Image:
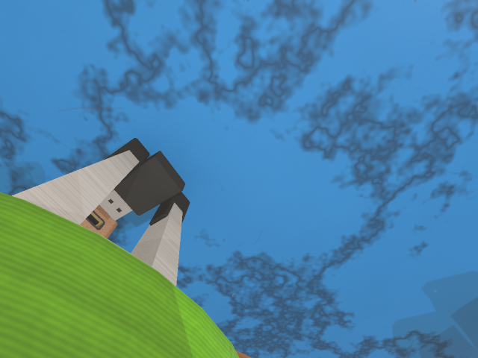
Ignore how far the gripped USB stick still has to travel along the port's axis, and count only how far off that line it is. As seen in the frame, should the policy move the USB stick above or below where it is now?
Above
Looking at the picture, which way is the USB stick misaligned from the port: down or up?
Down
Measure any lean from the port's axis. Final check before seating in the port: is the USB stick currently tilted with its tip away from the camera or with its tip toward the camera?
It is tilted with its tip 3° toward the camera.
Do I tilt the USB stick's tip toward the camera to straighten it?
No.
